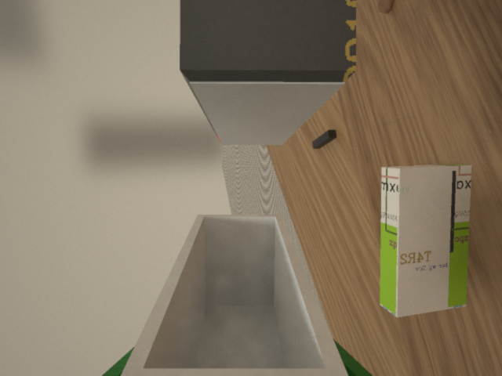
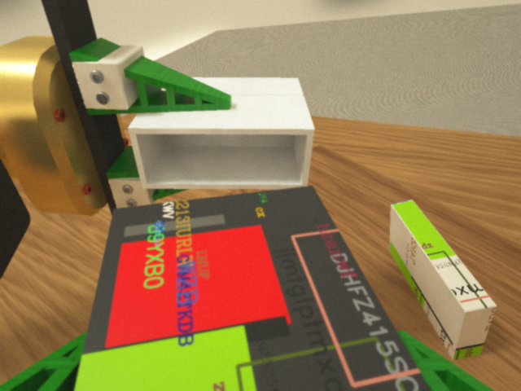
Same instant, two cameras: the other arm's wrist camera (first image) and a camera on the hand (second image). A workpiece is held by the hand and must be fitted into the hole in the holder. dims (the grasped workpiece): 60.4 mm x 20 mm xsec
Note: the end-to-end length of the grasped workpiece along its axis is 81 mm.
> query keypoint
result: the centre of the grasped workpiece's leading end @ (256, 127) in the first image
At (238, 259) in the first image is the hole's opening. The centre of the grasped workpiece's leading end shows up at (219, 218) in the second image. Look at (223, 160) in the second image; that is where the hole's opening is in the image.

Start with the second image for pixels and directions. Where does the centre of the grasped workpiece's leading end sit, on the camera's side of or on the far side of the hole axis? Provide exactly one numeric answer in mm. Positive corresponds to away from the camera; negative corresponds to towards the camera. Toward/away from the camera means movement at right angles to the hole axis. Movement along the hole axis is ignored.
4

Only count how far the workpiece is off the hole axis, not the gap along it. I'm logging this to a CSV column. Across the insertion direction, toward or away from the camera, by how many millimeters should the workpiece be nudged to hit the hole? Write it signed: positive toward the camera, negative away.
4

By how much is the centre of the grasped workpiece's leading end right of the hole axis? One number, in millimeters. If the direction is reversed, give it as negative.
1

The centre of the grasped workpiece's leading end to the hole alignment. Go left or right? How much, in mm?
left, 1 mm

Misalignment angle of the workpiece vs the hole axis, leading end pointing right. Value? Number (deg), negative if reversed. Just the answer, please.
-11

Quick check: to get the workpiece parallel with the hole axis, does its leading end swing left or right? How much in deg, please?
right, 11°
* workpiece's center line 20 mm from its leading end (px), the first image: (256, 32)
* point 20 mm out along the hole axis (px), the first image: (238, 170)
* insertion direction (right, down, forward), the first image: [0.00, 0.98, 0.18]
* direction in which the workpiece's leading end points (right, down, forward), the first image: [0.00, 1.00, -0.02]
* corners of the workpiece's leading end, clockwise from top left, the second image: (116, 208), (309, 185), (304, 226), (129, 250)
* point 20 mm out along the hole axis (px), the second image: (218, 192)
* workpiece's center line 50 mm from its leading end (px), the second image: (247, 380)
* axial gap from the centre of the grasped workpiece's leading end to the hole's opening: 29 mm
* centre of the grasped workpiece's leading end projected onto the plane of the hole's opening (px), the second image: (225, 168)
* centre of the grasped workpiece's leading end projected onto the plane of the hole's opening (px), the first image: (255, 257)
